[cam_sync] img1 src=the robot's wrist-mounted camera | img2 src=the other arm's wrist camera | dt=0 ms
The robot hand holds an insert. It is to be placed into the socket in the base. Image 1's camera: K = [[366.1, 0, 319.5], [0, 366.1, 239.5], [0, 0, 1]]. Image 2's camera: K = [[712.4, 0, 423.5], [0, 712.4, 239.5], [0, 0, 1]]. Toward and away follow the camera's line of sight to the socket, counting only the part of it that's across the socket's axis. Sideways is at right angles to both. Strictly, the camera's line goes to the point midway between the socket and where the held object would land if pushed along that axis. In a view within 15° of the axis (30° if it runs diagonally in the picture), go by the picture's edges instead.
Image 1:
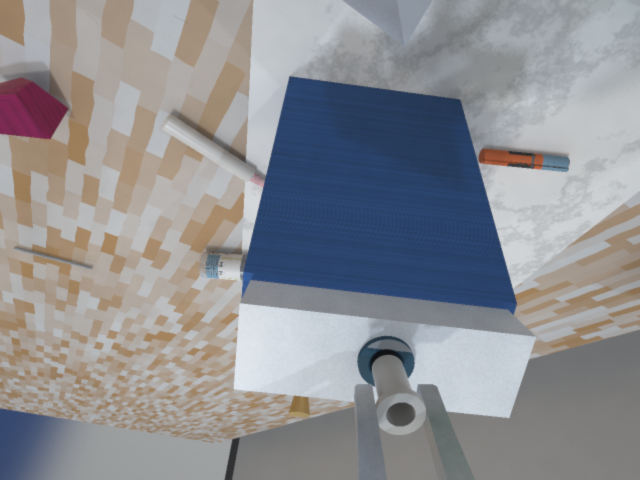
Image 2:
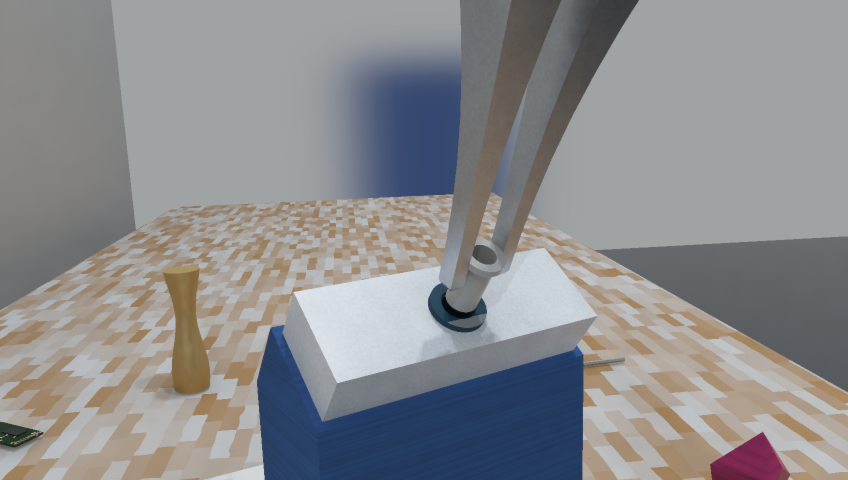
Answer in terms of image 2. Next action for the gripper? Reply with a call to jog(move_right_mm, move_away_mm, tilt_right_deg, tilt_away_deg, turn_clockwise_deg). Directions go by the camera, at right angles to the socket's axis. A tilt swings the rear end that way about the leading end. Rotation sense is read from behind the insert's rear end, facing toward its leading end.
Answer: jog(-0.1, 0.0, 0, 0, 0)
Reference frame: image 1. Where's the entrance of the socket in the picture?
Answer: [386, 364]
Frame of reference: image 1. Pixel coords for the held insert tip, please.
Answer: [387, 368]
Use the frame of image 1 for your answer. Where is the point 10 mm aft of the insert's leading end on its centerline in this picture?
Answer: [394, 391]
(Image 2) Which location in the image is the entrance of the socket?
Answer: [458, 304]
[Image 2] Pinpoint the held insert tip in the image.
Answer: [461, 299]
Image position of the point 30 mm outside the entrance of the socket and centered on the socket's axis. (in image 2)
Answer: [497, 228]
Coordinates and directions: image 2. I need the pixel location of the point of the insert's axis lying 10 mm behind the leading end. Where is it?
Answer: [473, 275]
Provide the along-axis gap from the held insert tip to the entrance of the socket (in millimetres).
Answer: 2.1 mm
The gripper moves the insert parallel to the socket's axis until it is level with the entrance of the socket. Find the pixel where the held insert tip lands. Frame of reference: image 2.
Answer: [458, 304]
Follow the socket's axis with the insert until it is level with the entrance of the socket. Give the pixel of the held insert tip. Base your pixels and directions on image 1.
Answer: [386, 364]
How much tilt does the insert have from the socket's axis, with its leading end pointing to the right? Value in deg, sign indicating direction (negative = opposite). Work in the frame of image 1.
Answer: 0
